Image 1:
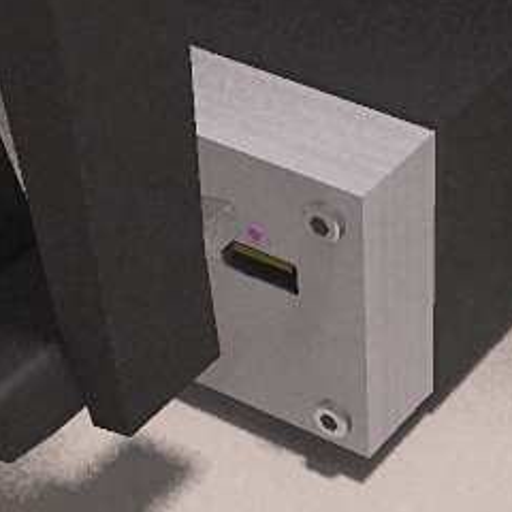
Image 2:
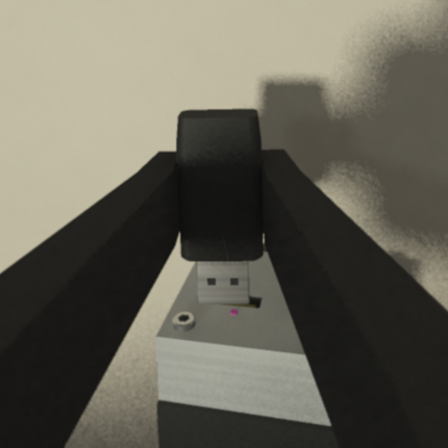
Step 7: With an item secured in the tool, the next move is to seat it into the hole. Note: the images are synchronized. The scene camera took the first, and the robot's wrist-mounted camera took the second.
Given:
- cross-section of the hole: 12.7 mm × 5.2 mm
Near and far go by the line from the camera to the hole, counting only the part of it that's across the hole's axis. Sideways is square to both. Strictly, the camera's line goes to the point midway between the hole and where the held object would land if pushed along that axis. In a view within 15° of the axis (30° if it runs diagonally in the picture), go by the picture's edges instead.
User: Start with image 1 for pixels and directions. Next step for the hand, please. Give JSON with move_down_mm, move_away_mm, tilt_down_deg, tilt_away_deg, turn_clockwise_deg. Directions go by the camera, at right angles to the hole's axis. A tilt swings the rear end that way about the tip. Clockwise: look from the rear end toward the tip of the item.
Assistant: {"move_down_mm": 10.2, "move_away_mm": 11.9, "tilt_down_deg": 0, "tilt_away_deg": 0, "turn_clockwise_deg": 10}
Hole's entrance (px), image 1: (259, 265)
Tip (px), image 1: (201, 208)
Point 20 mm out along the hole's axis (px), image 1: (166, 346)
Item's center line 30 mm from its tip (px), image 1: (40, 340)
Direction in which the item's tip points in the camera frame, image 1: [0.54, -0.60, 0.59]
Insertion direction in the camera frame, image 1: [0.54, -0.60, 0.59]
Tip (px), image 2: (224, 298)
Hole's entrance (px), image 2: (238, 300)
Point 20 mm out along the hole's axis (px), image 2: (236, 230)
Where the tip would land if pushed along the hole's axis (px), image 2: (225, 339)
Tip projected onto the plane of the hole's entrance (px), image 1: (252, 167)

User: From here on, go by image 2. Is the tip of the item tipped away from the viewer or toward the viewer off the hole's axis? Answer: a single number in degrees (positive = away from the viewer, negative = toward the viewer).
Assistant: 0.0
